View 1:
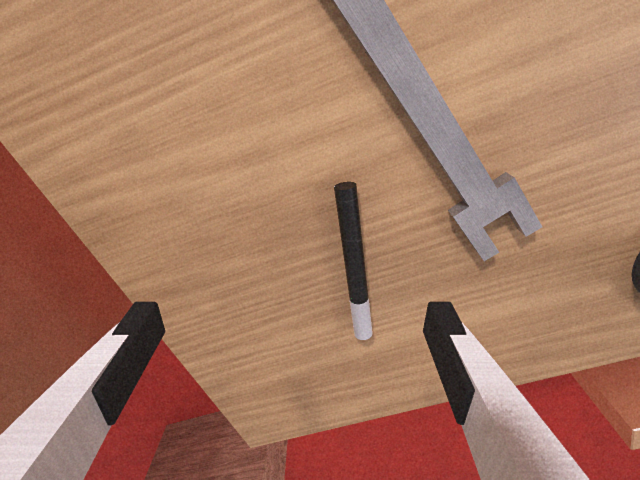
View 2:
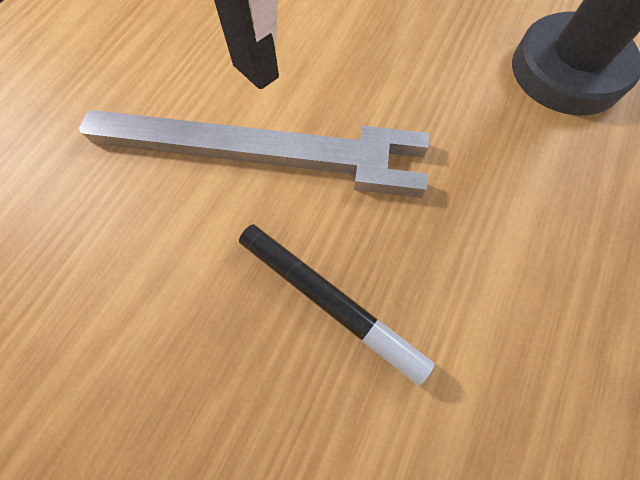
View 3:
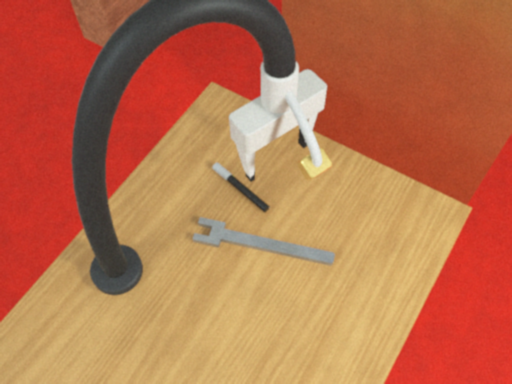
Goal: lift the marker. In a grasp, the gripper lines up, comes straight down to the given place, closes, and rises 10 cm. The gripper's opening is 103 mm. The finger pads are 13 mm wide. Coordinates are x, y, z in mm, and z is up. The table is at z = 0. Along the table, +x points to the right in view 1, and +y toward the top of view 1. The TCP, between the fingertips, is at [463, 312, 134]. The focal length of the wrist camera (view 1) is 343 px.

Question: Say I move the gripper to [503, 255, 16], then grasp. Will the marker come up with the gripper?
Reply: No

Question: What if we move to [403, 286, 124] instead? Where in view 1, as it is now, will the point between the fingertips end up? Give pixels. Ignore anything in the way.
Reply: [163, 346]

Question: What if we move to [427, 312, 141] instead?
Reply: [193, 331]

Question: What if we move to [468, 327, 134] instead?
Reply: [303, 286]

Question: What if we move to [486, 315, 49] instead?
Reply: [340, 218]
